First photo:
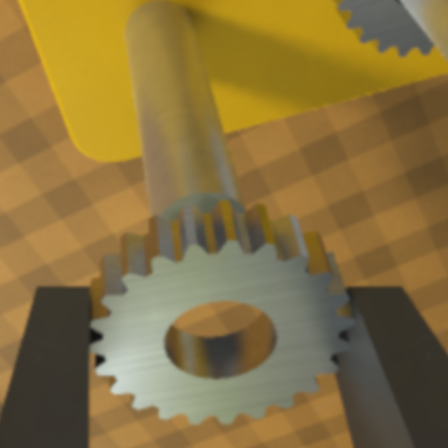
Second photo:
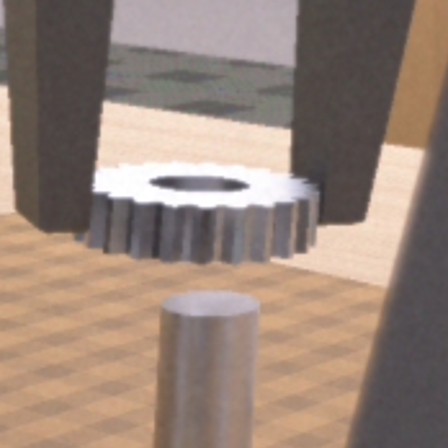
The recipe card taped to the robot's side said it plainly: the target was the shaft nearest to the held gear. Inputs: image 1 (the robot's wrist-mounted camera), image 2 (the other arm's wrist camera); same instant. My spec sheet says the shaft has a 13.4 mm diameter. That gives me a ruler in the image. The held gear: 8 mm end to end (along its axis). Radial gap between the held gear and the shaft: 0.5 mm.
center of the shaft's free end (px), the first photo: (202, 231)
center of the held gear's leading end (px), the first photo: (213, 299)
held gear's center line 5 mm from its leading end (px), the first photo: (218, 326)
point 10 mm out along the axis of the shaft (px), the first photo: (213, 281)
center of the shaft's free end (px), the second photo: (210, 303)
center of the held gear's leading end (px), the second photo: (195, 238)
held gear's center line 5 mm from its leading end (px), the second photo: (198, 202)
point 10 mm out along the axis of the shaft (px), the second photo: (214, 229)
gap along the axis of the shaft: 7.7 mm
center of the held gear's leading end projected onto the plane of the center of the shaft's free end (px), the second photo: (191, 293)
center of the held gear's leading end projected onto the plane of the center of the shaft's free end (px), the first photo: (205, 261)
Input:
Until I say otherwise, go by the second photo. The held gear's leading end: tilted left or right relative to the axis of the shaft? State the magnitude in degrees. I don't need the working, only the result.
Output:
left, 2°
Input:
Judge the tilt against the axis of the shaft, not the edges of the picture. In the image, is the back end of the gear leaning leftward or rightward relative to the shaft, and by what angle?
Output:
Rightward, 2°
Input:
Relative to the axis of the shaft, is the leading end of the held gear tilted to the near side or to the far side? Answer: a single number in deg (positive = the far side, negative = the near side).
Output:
-1
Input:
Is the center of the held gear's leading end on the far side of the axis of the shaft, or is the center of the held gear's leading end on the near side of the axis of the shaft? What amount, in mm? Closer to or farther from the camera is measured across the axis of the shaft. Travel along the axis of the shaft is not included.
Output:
far side, 4.9 mm
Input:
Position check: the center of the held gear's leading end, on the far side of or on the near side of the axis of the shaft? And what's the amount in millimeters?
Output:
far side, 4.9 mm
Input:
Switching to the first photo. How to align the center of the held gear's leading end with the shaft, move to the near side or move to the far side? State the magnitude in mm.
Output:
near side, 5.5 mm
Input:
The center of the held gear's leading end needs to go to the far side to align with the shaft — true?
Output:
no
